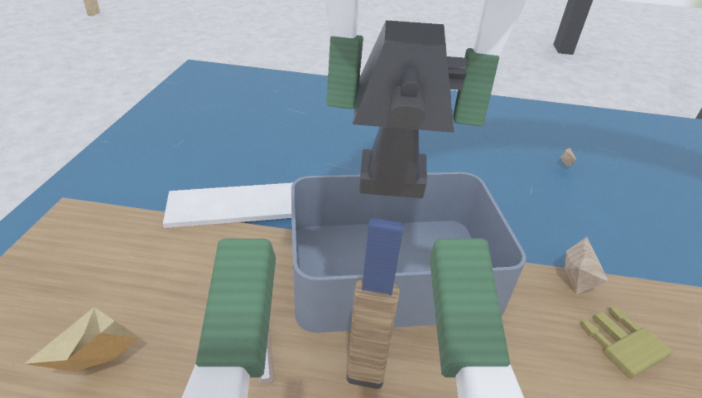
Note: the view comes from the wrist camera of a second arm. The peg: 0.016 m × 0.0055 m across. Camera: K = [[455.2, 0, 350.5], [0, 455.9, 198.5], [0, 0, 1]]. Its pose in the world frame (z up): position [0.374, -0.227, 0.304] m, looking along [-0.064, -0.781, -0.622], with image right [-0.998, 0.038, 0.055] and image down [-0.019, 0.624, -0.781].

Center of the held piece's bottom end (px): (391,181)
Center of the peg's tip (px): (386,222)
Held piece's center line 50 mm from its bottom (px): (406,89)
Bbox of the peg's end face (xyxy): [369, 216, 403, 228]
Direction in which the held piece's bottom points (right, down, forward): [-0.03, 0.61, 0.79]
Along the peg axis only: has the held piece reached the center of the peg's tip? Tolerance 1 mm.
No
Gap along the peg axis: 21.6 mm
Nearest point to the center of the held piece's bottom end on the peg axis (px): (391,184)
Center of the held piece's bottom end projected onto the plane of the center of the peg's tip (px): (386,218)
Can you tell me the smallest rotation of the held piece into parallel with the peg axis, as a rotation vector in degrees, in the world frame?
[14, -2, 0]
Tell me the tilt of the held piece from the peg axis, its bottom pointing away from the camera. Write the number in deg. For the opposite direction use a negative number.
14
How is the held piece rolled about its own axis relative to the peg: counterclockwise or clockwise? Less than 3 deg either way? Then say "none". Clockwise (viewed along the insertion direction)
Counterclockwise
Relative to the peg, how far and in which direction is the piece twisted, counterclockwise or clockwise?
It's twisted 6° counterclockwise.
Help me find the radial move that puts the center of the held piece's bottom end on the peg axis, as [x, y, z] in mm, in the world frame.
[0.2, 2.7, 0.0]
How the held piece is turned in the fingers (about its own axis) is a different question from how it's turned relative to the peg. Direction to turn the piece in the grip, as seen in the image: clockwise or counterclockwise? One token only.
clockwise
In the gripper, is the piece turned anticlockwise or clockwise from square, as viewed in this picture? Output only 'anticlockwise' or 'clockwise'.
anticlockwise
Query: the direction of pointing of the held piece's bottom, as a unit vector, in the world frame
[-0.03, -0.24, -0.97]
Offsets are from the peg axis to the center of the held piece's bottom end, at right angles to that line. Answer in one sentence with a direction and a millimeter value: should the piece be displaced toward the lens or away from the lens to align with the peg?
It should be displaced 2.7 mm toward the lens.
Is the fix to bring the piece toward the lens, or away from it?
Toward the lens, 2.7 mm.
